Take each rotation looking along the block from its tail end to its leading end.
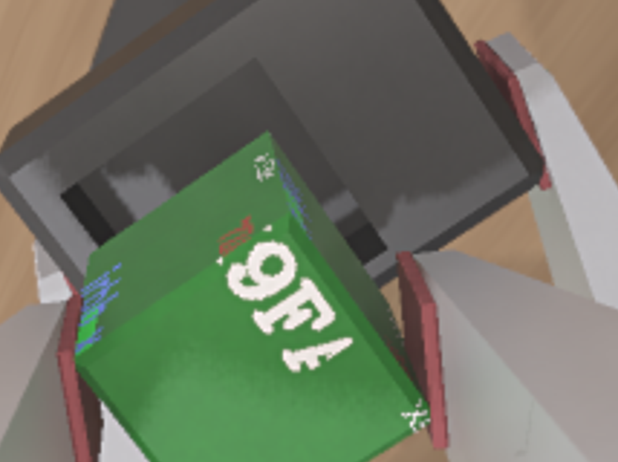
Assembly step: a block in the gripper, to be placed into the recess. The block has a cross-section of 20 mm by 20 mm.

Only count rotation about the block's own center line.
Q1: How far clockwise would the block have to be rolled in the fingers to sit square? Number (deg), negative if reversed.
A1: 28
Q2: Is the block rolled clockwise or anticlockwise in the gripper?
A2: anticlockwise
